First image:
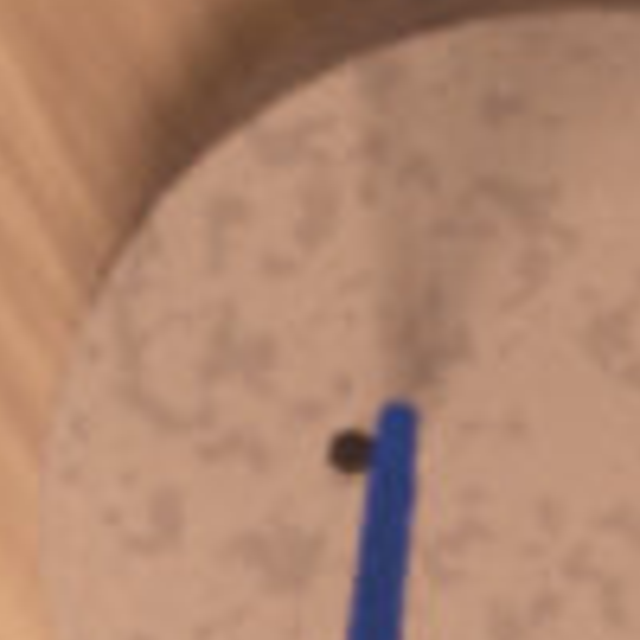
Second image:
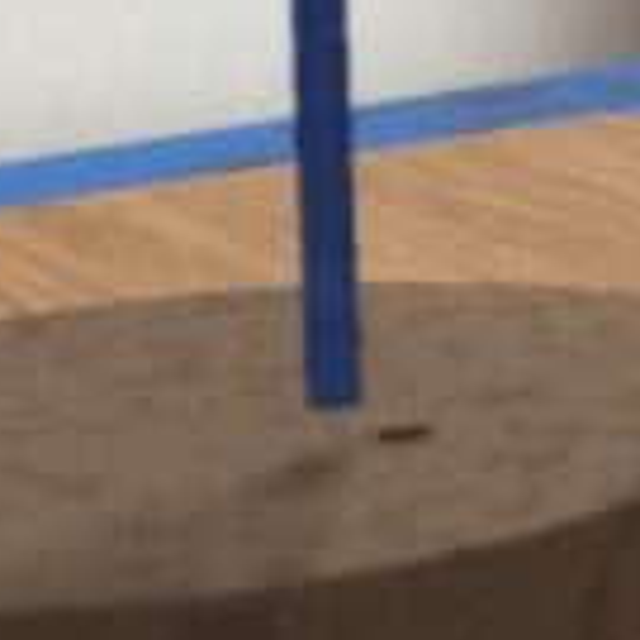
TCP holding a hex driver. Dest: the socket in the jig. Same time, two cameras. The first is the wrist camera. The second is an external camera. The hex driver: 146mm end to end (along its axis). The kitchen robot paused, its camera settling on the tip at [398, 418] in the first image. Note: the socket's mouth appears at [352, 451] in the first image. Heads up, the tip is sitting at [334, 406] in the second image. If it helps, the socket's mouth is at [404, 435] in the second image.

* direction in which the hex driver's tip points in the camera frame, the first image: [0.03, -0.42, 0.91]

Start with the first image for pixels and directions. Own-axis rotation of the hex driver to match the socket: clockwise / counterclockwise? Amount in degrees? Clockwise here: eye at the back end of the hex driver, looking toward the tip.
Unclear from this view: probably between 21 degrees clockwise and 14 degrees counterclockwise. A closer look or another angle would help.
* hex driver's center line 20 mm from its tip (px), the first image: [385, 539]

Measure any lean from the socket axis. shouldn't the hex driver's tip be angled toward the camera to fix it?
no
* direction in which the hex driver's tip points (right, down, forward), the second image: [0.05, 0.97, 0.26]
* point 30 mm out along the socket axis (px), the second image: [366, 4]
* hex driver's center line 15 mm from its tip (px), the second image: [325, 188]

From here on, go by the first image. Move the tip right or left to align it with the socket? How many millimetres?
3.7 mm left

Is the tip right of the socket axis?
yes

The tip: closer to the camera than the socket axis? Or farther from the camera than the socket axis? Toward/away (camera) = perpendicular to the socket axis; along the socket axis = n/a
closer

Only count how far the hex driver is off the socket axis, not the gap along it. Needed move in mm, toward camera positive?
-4.7 mm
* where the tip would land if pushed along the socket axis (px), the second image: [338, 453]
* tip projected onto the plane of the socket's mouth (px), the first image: [399, 404]
